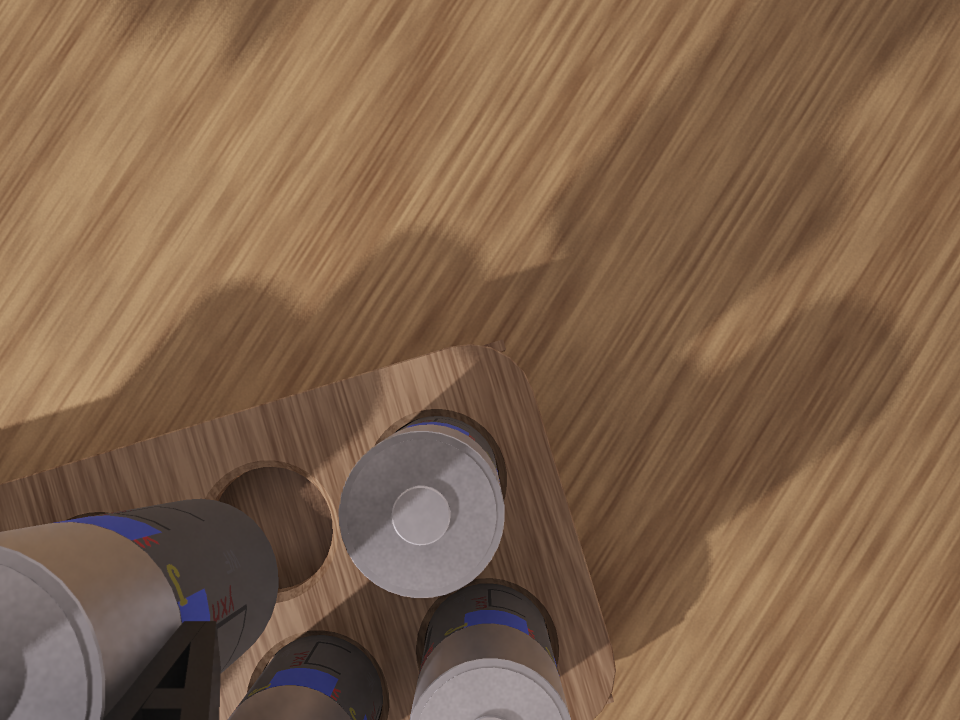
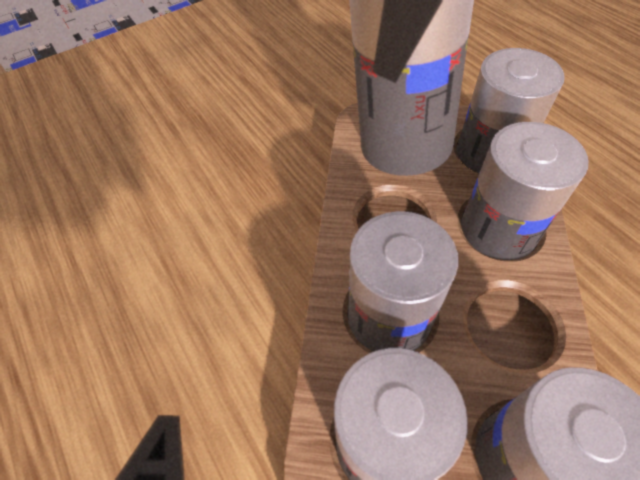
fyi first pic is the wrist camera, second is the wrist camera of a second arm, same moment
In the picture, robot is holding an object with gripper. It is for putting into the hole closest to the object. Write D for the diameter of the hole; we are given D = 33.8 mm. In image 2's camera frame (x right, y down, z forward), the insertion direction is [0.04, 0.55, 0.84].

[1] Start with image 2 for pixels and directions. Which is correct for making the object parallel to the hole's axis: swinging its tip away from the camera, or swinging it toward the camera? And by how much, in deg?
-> Away, 2°
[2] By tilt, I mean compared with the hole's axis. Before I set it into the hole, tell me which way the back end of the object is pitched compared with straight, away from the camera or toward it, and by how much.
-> Away from the camera by 2°
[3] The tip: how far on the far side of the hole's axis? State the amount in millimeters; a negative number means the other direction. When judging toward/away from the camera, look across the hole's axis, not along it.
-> 0.3
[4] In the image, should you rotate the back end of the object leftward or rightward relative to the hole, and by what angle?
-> Rightward, 6°
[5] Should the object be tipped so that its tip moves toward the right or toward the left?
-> Its tip should move toward the left.
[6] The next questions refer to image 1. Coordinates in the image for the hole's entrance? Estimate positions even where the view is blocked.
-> (267,531)
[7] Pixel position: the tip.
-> (194,584)
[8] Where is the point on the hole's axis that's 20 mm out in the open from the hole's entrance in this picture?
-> (239,551)
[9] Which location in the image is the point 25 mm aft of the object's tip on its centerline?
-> (127,616)
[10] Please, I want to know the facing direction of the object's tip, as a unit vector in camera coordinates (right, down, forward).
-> [-0.01, 0.14, 0.99]
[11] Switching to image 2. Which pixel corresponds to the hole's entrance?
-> (394,216)
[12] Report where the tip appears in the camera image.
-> (406,143)
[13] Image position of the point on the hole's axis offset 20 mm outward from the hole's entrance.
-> (399,188)
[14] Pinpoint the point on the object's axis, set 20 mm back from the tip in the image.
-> (407,97)
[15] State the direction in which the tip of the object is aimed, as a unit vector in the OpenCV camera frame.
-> [0.14, 0.58, 0.80]
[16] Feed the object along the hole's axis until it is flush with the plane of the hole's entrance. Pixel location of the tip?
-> (394,216)
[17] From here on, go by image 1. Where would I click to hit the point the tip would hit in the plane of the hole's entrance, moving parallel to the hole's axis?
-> (268,531)
